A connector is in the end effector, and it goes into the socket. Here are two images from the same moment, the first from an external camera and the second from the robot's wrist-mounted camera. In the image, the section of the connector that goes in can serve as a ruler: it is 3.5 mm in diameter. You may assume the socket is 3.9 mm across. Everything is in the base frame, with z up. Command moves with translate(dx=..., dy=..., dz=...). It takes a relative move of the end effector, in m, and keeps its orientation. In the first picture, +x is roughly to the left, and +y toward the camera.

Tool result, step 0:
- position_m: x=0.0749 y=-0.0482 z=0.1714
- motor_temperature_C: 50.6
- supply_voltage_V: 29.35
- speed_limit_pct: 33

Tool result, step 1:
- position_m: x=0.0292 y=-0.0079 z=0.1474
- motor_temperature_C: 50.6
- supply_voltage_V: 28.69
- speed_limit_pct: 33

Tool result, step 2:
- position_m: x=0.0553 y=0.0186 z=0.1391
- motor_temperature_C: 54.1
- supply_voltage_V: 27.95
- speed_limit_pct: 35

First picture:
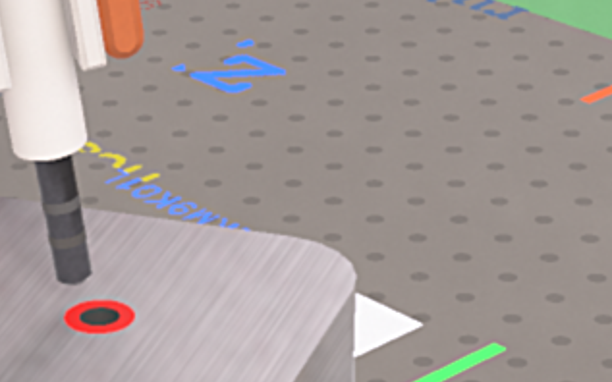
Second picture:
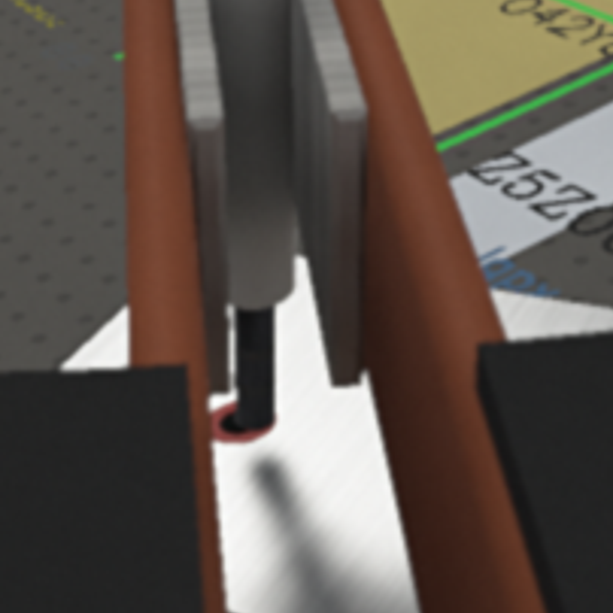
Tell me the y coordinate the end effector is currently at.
0.0186 m
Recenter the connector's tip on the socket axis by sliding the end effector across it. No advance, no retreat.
translate(dx=-0.0022, dy=0.0032, dz=0.0000)
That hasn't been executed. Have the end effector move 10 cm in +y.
translate(dx=0.0000, dy=0.1000, dz=0.0000)
